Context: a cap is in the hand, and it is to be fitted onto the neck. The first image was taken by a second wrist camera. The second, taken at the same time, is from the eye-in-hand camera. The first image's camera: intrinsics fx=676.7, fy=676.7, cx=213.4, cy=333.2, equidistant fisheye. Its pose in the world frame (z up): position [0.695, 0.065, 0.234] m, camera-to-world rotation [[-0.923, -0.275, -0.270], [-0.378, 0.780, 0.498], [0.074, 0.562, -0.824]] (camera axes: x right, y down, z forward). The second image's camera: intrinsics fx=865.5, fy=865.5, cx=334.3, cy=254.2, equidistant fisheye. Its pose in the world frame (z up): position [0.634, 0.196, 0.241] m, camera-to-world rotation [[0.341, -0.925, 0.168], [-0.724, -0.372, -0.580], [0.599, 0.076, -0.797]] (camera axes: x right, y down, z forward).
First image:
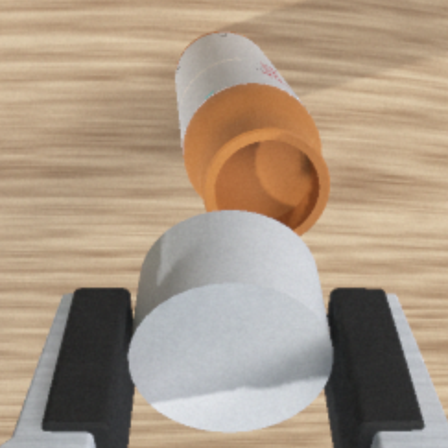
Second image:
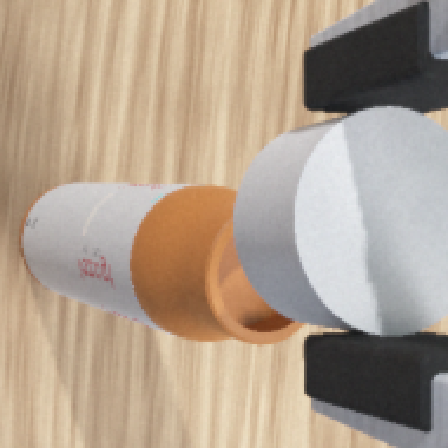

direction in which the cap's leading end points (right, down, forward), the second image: [-0.50, 0.00, 0.87]
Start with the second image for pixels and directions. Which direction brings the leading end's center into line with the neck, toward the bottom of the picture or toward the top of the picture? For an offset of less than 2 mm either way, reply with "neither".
down
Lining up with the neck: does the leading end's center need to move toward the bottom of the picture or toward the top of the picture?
down
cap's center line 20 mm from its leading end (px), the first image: (230, 362)
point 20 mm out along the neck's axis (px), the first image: (282, 230)
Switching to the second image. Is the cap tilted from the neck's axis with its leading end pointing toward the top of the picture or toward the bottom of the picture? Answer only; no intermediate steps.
down
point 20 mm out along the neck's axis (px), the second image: (331, 285)
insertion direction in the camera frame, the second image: [-0.60, -0.08, 0.80]
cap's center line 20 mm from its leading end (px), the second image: (394, 221)
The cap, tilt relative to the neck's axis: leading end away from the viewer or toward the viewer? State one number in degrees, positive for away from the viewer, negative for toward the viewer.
7
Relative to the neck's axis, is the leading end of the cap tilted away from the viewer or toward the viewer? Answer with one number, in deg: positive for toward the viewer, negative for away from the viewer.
-7
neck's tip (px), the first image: (267, 190)
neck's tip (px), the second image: (269, 274)
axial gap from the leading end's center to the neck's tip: 27.4 mm
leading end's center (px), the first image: (228, 286)
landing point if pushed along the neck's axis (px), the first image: (217, 222)
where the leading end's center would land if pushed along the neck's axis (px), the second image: (238, 217)
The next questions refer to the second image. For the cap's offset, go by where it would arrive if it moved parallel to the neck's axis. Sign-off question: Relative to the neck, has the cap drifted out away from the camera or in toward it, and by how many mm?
In toward the camera, 8.4 mm
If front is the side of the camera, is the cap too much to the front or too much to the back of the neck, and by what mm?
Too much to the front, 8.4 mm.
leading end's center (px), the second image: (325, 224)
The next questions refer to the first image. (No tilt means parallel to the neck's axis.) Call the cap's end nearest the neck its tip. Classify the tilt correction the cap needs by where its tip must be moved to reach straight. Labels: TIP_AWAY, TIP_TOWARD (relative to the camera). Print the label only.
TIP_AWAY
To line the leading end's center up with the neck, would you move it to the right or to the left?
right
